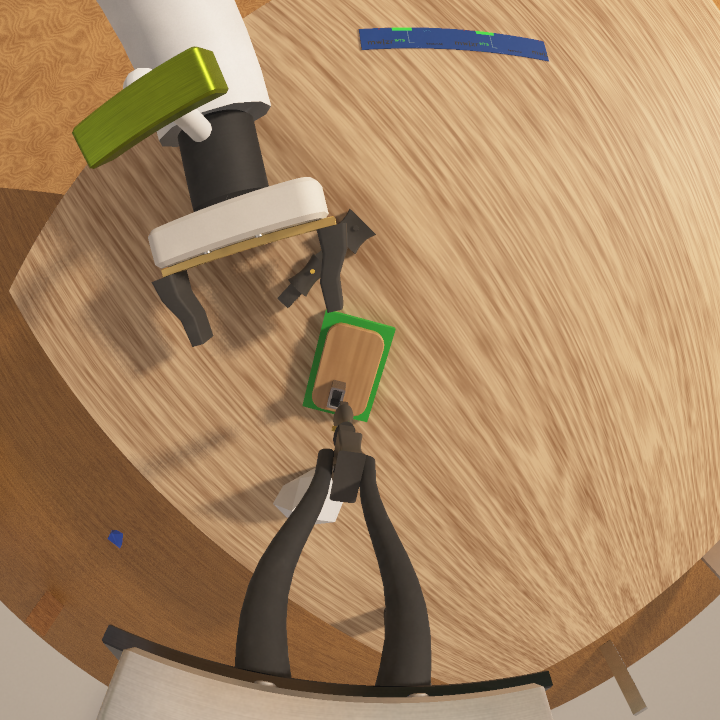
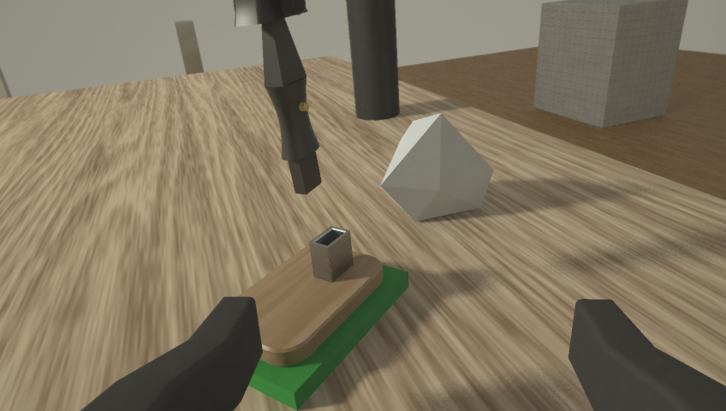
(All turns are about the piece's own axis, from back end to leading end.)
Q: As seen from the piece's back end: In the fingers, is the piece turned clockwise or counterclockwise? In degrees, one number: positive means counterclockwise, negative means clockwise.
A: 0
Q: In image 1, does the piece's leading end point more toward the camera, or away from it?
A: away
